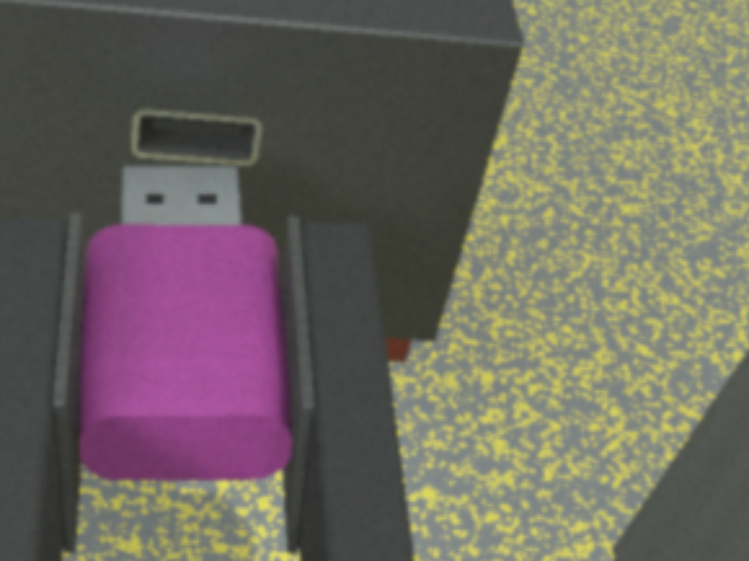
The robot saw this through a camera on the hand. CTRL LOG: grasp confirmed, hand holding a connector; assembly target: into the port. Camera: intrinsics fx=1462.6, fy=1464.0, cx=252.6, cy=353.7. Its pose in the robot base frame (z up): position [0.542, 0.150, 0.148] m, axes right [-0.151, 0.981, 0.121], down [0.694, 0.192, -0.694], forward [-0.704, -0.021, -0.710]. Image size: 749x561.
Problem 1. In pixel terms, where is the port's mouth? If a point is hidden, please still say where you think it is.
[196, 137]
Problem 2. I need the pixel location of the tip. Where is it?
[180, 182]
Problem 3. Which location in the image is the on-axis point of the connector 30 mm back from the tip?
[184, 383]
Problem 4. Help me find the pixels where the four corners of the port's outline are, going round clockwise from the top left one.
[139, 114], [256, 123], [251, 161], [136, 152]
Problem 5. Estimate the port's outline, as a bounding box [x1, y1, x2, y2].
[136, 114, 256, 161]
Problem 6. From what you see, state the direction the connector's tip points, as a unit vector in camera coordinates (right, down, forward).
[-0.05, -0.69, 0.72]
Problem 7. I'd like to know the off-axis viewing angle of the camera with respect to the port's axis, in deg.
37°
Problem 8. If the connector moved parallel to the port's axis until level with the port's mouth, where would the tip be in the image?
[180, 136]
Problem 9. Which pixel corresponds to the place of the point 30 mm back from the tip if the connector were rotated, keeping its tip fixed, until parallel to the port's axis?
[177, 392]
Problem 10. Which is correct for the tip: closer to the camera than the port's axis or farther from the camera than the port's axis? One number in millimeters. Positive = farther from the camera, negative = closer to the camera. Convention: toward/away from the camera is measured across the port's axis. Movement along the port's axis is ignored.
-0.2
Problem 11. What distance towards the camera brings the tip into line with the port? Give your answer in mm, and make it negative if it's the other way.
-0.2
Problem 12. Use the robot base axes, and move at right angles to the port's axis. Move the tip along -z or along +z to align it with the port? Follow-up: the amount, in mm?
0.0 mm
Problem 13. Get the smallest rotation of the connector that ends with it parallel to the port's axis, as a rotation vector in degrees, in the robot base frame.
[0, 2, -1]
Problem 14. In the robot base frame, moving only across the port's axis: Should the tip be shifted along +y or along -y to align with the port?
+y
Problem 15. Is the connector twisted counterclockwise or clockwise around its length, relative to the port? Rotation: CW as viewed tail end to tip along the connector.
Counterclockwise
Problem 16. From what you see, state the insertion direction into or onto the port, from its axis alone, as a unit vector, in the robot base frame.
[-0.98, -0.18, 0.00]
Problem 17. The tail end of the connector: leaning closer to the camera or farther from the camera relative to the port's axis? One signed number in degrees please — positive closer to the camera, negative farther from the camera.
2
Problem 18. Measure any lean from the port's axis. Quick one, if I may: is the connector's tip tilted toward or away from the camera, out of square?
Away
